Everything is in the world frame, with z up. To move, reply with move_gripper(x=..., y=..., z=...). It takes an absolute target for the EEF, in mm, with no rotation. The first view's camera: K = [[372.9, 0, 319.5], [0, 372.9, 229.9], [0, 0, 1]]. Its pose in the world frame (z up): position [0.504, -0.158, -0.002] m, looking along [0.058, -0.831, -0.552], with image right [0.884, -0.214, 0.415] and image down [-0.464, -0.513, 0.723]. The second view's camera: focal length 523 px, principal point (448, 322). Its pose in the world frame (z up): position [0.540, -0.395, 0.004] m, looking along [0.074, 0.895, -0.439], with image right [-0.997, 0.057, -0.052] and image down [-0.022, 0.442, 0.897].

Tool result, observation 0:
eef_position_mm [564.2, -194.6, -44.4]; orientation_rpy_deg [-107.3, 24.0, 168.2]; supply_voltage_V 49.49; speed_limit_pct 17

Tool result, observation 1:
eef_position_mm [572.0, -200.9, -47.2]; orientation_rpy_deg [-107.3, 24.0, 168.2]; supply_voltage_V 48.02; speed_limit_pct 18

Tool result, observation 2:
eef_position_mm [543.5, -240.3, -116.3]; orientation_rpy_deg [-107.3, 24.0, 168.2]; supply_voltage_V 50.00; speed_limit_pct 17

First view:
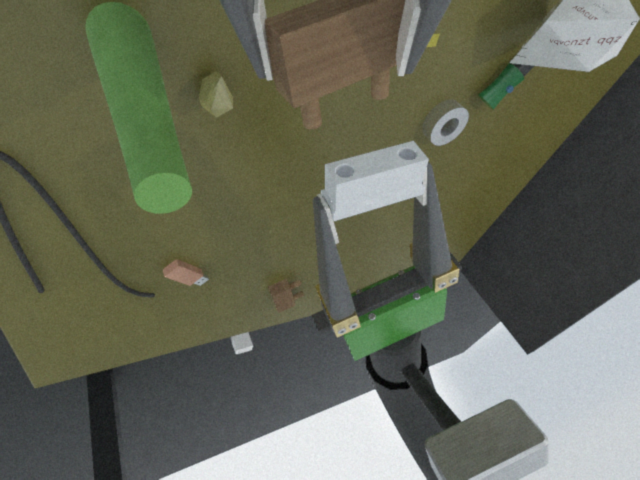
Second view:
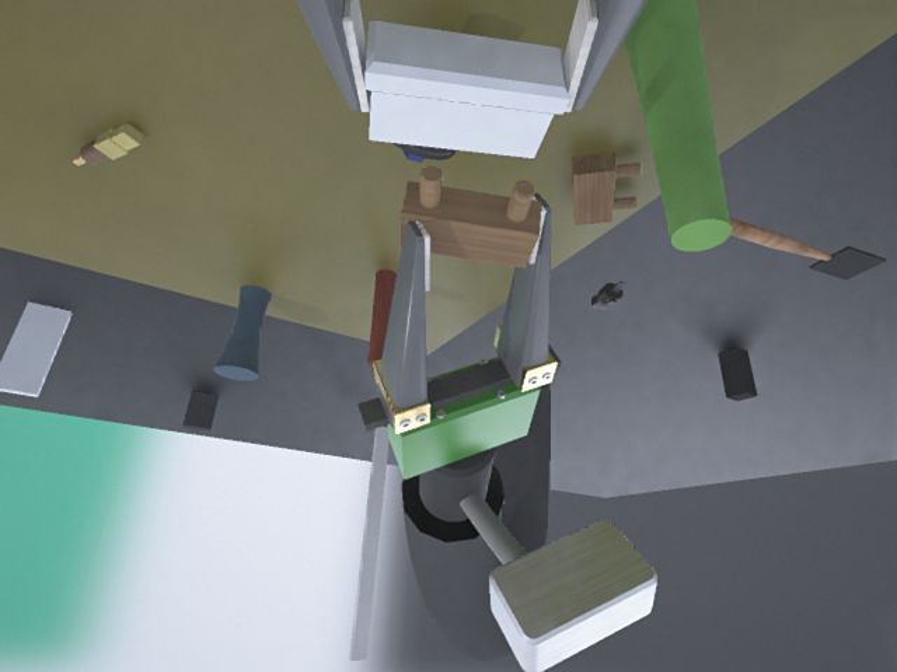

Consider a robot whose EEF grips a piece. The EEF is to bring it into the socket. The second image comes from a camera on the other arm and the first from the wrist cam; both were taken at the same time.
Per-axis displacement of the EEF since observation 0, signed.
[-20.7, -45.7, -71.9]
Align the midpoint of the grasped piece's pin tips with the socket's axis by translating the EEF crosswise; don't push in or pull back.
move_gripper(x=556.2, y=-243.1, z=-109.4)
